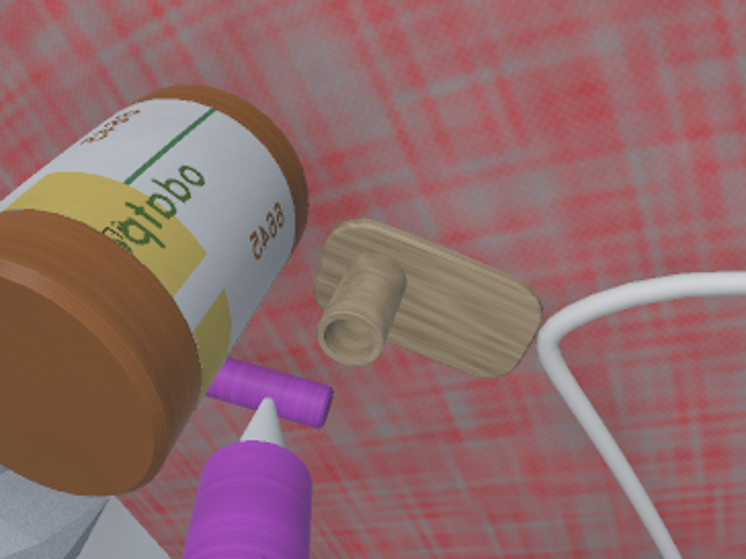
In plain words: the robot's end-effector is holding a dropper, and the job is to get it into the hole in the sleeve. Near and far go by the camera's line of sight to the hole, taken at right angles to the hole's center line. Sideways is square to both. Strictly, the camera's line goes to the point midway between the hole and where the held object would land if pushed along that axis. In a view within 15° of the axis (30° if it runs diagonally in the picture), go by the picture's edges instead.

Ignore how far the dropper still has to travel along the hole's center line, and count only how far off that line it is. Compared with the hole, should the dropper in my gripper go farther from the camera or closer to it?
It should go farther from the camera.
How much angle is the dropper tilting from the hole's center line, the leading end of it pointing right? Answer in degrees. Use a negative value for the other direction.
-11
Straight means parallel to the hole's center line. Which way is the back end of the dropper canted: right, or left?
It's canted right.
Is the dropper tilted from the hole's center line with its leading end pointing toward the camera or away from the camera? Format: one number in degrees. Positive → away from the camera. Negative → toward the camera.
15
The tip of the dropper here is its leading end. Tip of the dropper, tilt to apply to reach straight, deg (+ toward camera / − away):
15°
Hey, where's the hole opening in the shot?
[348, 340]
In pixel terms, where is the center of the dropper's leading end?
[268, 403]
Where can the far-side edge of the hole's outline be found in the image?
[340, 357]
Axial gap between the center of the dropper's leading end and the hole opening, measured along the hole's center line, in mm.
58.6 mm
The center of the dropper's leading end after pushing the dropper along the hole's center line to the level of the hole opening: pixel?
[366, 217]
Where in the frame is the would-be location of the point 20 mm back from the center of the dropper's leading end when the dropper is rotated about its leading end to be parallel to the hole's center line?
[216, 506]
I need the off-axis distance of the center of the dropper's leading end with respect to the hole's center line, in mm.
33.9
